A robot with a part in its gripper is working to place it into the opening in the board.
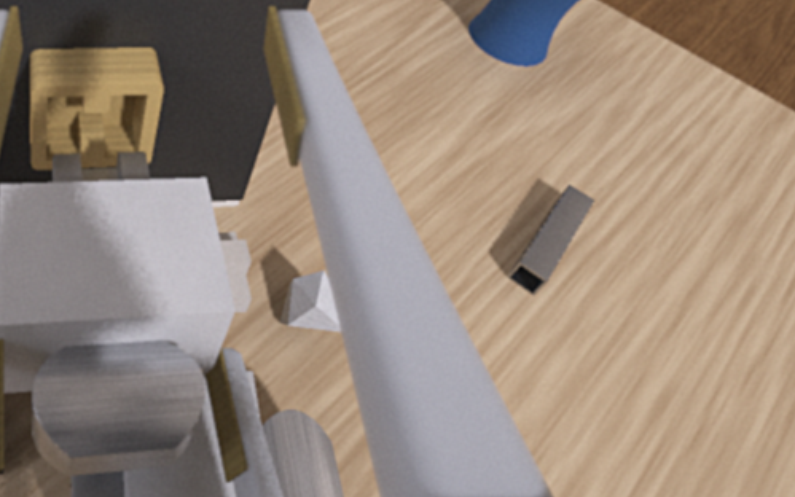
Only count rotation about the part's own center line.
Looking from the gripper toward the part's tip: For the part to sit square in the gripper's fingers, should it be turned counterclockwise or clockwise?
Clockwise
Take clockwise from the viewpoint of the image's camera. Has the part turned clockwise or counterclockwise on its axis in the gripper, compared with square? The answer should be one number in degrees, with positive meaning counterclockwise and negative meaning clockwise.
19.5
